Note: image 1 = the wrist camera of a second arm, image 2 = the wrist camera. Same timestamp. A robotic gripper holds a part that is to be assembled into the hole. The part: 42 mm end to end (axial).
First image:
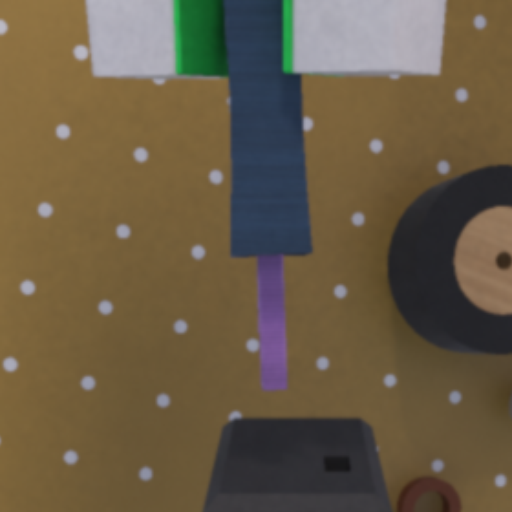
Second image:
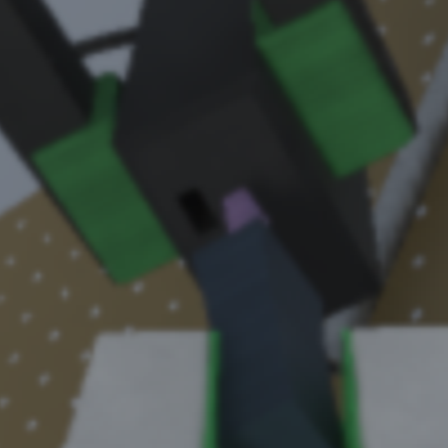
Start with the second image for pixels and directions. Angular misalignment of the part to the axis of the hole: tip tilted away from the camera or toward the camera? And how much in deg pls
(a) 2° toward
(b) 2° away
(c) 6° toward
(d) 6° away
c
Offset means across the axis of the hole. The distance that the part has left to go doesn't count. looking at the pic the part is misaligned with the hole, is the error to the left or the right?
to the right
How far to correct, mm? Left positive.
5 mm
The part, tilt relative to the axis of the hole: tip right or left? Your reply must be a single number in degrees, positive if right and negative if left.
-6
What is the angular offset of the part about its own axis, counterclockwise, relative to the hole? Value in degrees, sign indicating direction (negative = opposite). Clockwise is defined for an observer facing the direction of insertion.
+3
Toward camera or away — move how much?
4 mm away from the camera.
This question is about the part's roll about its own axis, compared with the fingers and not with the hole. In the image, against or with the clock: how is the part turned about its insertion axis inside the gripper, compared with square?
against the clock
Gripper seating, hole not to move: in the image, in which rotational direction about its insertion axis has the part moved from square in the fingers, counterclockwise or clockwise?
Counterclockwise
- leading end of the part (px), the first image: (273, 387)
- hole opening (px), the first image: (337, 463)
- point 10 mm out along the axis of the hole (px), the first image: (338, 368)
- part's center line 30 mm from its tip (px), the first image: (263, 71)
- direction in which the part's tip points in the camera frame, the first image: [0.03, 0.98, 0.18]
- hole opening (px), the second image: (198, 211)
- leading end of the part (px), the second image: (245, 210)
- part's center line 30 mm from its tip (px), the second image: (275, 382)
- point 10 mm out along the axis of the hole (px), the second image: (194, 251)
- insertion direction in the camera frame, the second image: [-0.03, -0.39, 0.92]
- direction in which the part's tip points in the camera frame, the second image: [-0.12, -0.49, 0.86]
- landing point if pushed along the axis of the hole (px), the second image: (246, 179)
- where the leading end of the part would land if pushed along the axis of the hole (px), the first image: (274, 466)
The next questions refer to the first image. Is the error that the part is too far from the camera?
No
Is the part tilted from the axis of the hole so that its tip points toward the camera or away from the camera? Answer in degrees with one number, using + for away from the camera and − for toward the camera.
-8
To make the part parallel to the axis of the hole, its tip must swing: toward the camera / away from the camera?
away
